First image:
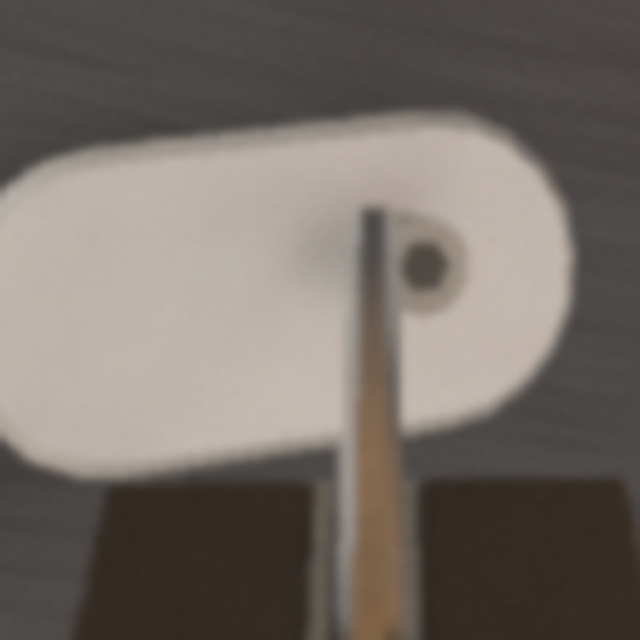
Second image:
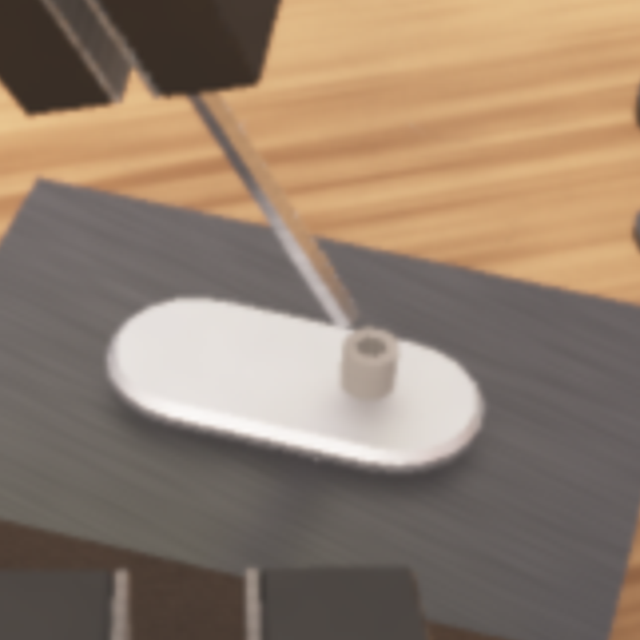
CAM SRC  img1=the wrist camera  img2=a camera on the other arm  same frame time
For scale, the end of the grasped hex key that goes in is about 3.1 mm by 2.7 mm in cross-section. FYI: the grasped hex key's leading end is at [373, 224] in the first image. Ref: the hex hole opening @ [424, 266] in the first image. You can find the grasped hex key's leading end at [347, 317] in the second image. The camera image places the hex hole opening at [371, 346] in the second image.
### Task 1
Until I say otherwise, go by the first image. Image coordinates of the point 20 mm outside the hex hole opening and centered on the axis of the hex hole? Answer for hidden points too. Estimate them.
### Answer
[568, 299]
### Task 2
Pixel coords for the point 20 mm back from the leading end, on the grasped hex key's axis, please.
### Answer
[371, 384]
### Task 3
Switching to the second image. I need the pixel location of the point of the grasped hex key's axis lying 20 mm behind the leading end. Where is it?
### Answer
[271, 200]
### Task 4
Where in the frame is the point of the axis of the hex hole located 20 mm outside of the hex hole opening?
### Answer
[390, 187]
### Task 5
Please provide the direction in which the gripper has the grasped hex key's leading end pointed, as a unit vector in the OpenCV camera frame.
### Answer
[0.42, 0.46, 0.78]
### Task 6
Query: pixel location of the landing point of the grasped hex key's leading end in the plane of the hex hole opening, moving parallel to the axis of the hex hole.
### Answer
[346, 322]
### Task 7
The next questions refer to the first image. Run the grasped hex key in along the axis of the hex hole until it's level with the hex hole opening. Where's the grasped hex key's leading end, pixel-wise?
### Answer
[368, 223]
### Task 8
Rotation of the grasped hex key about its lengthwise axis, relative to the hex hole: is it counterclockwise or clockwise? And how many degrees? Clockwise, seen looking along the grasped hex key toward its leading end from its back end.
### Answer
Hard to tell from this view: somewhere between 16° clockwise and 14° counterclockwise. I'd look again from closer, or from another side.
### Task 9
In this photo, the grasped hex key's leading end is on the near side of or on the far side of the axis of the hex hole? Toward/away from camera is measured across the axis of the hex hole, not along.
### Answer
near side
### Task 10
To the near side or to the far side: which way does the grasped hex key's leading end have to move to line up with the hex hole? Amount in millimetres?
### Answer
4 mm to the far side
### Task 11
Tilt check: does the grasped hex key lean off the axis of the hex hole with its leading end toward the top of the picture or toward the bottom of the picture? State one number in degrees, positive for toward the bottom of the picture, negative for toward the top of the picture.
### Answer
-25
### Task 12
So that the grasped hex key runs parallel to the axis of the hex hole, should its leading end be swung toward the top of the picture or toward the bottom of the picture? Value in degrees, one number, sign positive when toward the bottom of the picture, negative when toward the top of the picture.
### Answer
25
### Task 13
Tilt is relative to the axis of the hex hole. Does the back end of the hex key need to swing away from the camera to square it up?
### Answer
Yes
